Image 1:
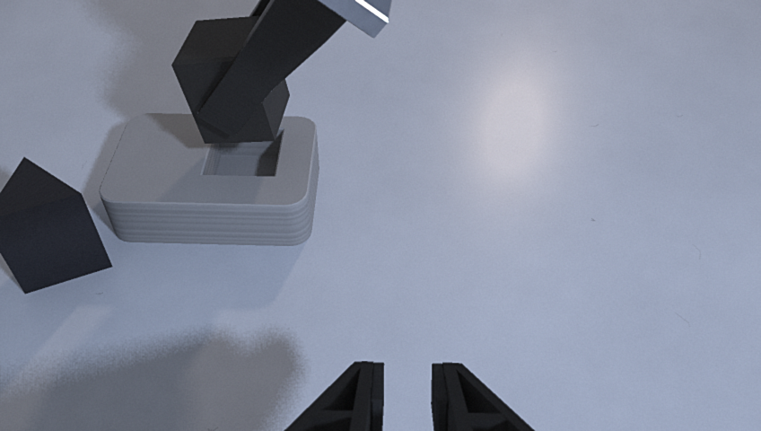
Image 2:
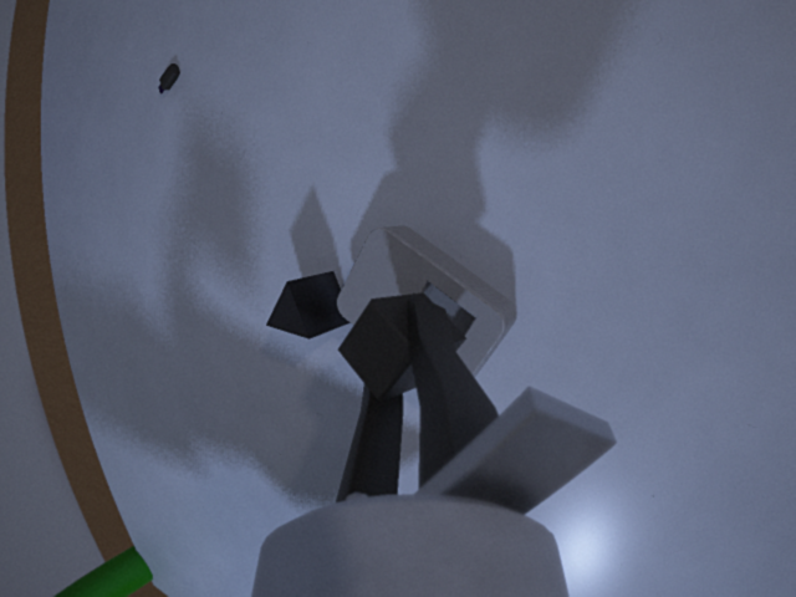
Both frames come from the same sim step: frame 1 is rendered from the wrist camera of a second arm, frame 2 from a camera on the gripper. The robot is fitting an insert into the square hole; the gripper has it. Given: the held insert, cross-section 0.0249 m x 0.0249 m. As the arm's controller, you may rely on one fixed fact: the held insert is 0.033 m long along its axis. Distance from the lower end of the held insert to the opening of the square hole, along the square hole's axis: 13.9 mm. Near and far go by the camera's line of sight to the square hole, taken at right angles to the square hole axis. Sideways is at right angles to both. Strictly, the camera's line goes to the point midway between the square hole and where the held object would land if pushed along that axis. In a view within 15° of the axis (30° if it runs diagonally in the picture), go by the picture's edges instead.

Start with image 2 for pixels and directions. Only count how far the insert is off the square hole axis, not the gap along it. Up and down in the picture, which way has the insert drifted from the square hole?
Down

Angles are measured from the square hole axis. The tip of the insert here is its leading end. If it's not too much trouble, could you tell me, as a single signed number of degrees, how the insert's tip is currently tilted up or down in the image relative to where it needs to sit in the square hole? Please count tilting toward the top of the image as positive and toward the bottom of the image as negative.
-9°

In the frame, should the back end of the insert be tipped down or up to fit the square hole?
down

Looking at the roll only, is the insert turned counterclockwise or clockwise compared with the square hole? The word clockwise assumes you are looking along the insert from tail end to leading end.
Clockwise

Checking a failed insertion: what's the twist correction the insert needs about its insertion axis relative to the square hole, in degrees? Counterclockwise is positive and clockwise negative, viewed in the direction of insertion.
5°

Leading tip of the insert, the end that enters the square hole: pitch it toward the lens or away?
Away

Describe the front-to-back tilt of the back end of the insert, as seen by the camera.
Leaning away from the camera

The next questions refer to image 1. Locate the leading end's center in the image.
[249, 121]

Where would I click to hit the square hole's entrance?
[243, 150]

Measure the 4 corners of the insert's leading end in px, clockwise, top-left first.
[226, 102], [287, 99], [273, 141], [209, 143]

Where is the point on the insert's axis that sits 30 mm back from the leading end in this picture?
[222, 46]

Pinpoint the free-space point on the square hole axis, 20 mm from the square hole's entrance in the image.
[236, 106]

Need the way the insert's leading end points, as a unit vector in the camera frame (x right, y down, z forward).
[0.15, 0.69, 0.71]

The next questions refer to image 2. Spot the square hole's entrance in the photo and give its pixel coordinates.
[435, 323]

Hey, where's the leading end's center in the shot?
[428, 337]

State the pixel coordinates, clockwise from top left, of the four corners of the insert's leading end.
[425, 295], [464, 337], [430, 378], [394, 337]

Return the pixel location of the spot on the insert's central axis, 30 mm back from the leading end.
[380, 350]

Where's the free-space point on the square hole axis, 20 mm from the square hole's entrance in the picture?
[413, 335]

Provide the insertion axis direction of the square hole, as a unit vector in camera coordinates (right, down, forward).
[0.49, -0.18, 0.85]

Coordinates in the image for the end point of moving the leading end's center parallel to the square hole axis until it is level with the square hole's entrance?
[442, 328]

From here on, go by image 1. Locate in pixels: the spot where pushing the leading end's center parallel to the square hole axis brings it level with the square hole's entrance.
[254, 150]
